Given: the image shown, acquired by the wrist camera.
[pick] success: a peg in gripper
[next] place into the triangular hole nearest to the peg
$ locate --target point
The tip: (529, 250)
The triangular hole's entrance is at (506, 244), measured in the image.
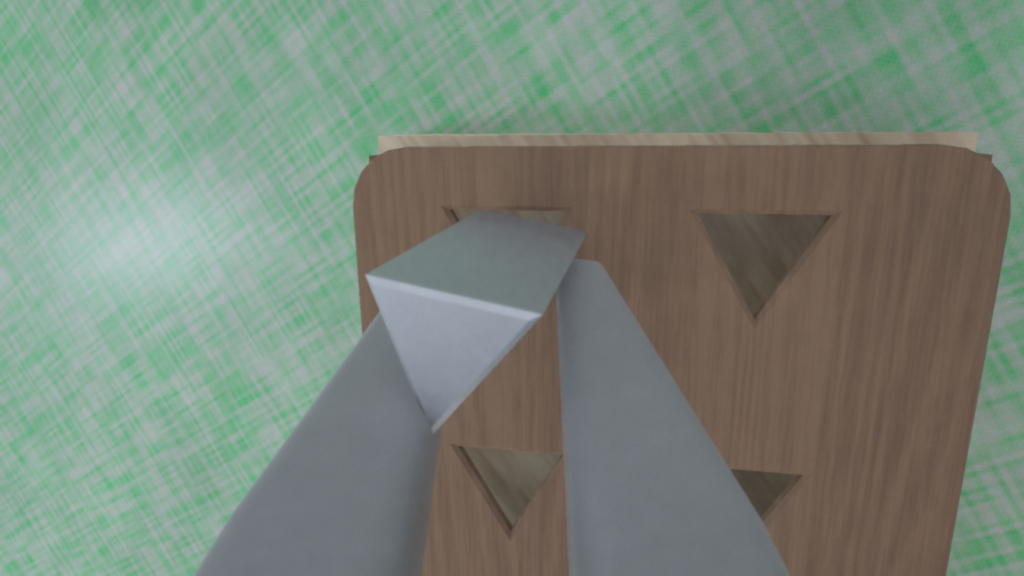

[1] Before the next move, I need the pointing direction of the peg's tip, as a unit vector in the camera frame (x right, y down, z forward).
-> [0.20, -0.26, 0.94]

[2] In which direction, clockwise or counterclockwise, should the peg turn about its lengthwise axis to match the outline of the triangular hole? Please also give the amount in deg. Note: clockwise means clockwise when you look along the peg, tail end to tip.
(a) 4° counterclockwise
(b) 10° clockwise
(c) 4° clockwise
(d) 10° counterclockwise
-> d

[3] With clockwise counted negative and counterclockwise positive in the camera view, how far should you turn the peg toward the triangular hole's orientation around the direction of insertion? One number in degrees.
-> +10°

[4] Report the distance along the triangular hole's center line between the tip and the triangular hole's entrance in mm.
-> 5 mm

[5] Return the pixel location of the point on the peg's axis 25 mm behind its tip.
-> (503, 278)

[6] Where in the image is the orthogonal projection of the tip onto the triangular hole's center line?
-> (501, 249)

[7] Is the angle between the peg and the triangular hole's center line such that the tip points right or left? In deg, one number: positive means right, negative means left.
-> 1

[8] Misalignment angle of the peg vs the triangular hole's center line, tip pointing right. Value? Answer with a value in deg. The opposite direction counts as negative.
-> 1

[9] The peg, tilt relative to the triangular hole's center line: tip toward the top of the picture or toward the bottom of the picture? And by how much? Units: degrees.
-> 1° up

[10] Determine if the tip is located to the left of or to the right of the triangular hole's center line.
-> right

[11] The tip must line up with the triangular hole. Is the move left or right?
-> left

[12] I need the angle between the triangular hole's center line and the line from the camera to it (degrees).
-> 16

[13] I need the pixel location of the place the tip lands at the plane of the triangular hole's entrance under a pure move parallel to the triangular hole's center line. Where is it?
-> (532, 245)
